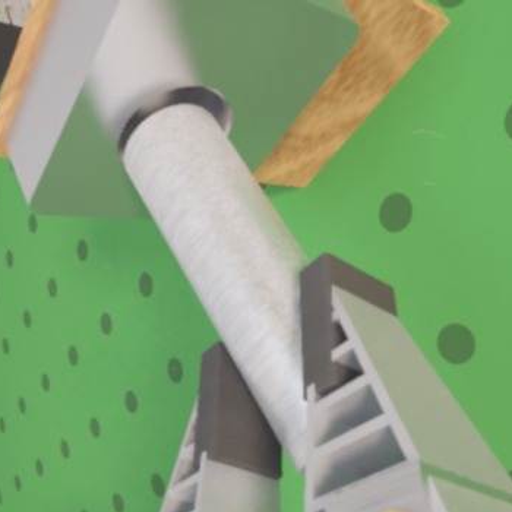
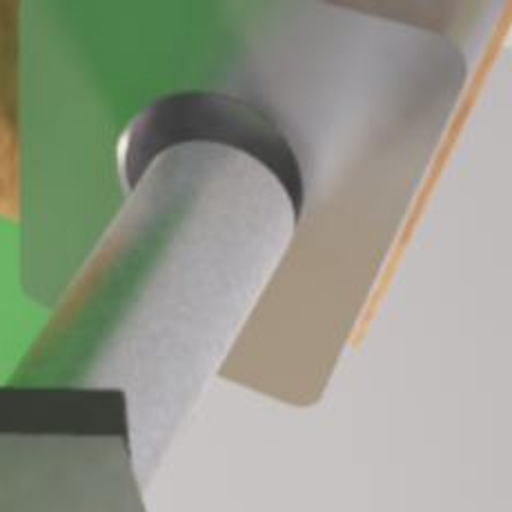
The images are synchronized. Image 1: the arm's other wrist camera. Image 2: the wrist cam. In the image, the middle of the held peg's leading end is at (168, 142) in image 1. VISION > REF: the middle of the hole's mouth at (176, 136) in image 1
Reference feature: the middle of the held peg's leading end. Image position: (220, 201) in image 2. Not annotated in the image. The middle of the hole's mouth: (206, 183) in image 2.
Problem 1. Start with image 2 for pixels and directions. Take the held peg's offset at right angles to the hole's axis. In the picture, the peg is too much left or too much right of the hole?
Too much right
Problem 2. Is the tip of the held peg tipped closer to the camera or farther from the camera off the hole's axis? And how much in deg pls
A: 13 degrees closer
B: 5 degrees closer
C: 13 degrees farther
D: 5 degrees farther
B
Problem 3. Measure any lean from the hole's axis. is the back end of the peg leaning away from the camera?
yes
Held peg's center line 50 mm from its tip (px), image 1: (262, 293)
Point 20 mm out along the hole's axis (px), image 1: (206, 196)
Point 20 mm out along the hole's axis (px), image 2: (154, 260)
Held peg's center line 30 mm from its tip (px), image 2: (138, 335)
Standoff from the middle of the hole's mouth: 3 mm
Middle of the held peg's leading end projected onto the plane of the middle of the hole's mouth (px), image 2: (227, 191)
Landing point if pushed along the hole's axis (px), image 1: (164, 134)
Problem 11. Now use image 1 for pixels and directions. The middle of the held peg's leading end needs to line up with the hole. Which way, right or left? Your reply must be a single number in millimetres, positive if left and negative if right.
-2
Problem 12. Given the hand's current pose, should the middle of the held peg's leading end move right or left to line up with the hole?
Right
